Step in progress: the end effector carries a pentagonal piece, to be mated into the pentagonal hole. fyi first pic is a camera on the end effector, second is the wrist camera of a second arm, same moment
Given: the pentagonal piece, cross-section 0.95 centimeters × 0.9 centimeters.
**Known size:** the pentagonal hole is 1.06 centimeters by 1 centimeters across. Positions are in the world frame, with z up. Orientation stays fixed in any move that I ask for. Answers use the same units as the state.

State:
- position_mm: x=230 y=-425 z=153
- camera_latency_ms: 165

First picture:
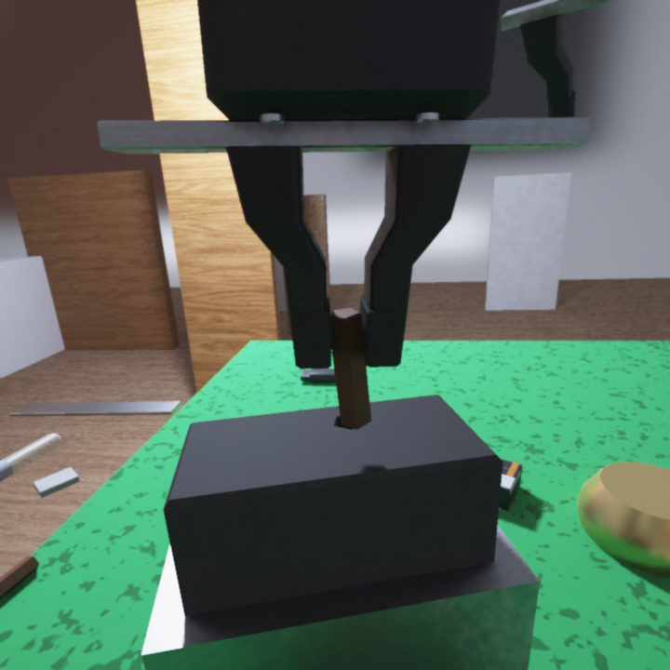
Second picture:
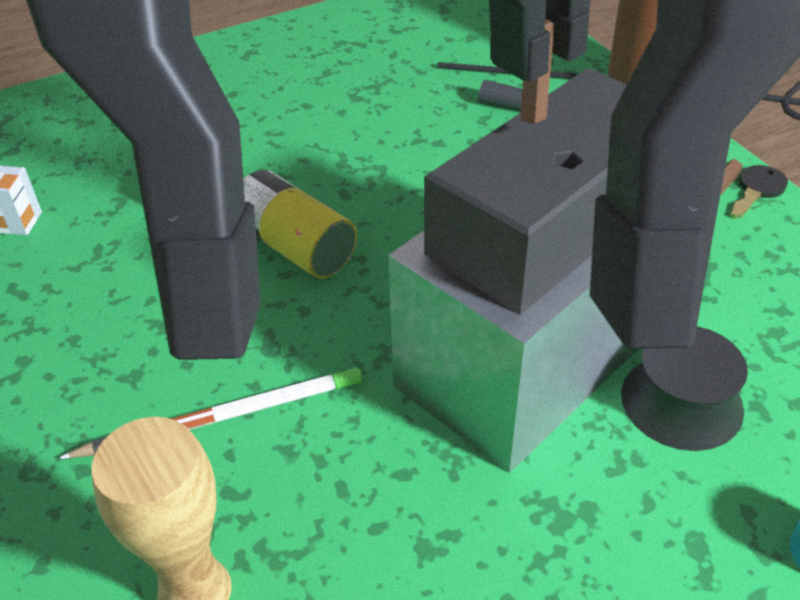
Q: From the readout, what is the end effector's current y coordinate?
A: -425
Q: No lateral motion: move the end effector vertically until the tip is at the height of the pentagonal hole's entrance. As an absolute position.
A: x=230 y=-425 z=144
